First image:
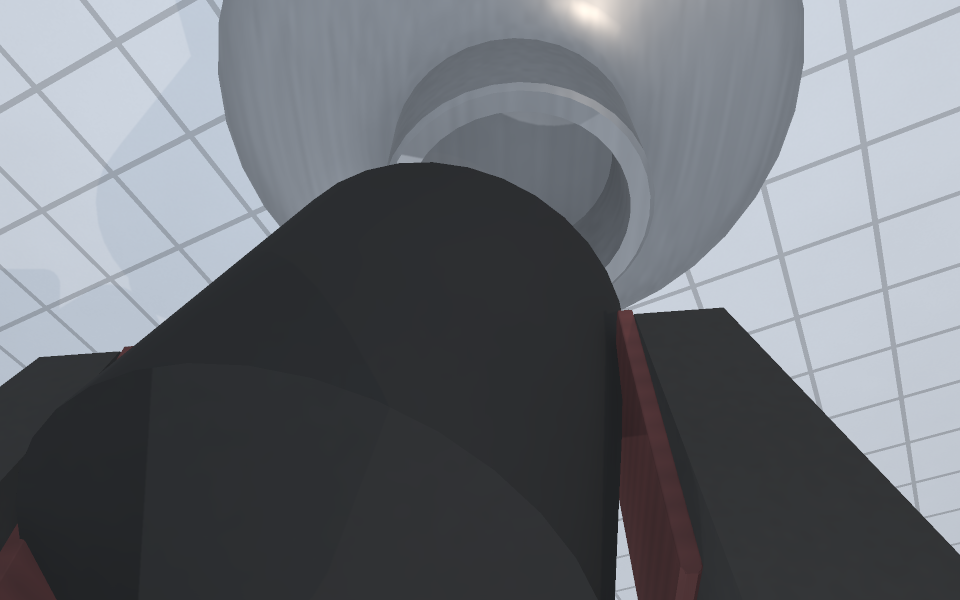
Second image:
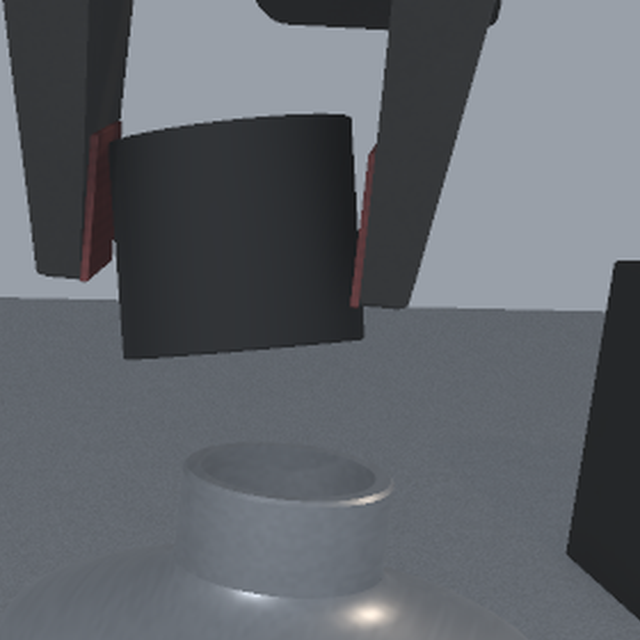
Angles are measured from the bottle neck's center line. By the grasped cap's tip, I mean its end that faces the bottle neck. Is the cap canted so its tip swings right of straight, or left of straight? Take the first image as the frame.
Right
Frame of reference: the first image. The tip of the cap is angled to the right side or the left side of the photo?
It is angled to the right side.
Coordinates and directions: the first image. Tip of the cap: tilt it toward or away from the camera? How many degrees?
Toward, 10°
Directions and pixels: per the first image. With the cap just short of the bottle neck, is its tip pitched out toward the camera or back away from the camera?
Back away from the camera
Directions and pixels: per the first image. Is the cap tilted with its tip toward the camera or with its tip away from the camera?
It's tilted 10° with its tip away from the camera.
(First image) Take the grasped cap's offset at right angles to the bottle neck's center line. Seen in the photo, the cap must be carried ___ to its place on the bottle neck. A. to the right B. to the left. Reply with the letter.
A
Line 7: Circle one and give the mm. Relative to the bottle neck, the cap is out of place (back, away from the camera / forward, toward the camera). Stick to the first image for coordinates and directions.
Back, away from the camera, 2.0 mm
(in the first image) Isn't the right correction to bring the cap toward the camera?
Yes
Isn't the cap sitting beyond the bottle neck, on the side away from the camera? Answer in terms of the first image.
Yes
